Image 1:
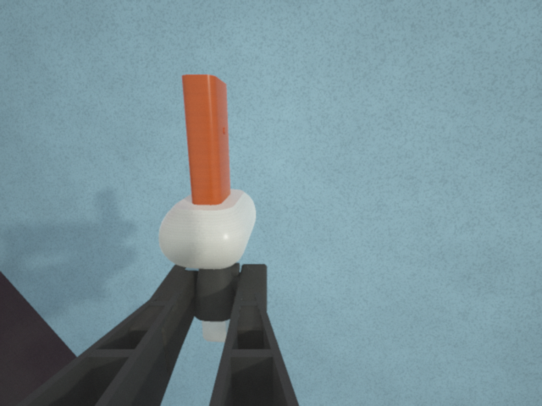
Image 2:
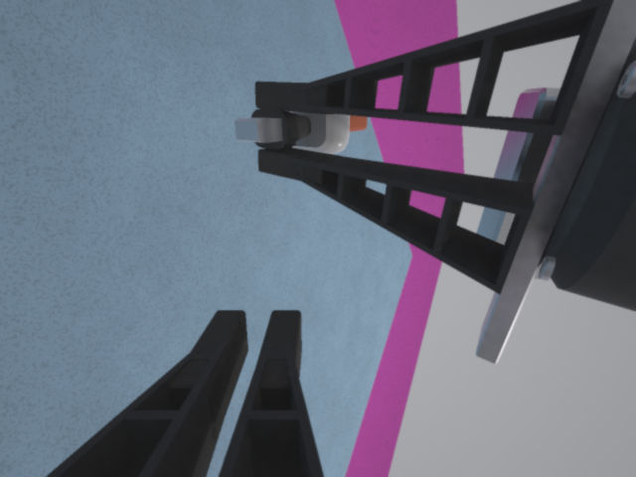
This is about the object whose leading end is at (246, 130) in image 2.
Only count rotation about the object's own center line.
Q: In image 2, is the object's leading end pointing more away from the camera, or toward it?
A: toward

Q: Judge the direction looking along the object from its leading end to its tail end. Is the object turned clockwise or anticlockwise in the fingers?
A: anticlockwise

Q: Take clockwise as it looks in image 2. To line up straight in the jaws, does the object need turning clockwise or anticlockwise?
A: clockwise
